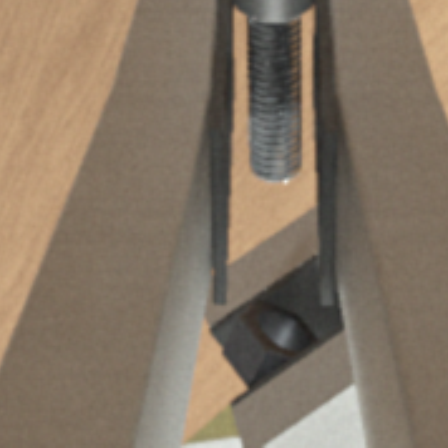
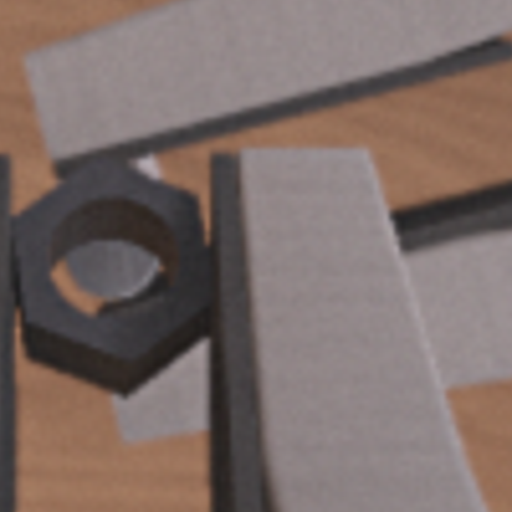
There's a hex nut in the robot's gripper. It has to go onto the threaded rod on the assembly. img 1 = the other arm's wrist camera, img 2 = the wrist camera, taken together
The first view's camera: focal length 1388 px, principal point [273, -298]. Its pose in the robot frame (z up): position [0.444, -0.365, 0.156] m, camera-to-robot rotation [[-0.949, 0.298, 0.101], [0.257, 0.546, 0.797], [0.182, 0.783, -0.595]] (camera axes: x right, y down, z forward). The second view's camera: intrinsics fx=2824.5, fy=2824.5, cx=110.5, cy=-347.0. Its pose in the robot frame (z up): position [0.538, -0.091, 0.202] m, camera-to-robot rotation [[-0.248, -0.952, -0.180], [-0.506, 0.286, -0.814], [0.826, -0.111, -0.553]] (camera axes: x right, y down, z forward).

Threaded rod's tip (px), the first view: [275, 166]
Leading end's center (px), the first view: [283, 330]
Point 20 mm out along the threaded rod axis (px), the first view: [277, 315]
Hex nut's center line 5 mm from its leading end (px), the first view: [264, 367]
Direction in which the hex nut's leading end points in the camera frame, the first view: [0.44, -0.89, -0.11]
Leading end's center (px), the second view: [109, 298]
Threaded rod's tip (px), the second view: [109, 250]
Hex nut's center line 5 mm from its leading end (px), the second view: [113, 257]
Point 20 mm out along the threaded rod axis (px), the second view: [109, 279]
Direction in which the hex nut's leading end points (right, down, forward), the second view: [-0.05, 0.59, 0.80]
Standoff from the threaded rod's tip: 22.3 mm
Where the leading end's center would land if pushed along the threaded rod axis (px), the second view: [109, 263]
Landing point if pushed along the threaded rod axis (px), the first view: [282, 165]

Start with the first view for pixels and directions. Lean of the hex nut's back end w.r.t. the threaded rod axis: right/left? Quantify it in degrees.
27° left

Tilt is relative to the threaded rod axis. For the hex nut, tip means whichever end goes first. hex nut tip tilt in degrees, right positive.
27

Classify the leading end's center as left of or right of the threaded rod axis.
Right

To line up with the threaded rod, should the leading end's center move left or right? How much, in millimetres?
0.7 mm left

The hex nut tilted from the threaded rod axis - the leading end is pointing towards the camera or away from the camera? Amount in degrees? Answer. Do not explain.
11° away

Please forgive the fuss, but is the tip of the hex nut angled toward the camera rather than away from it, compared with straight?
No
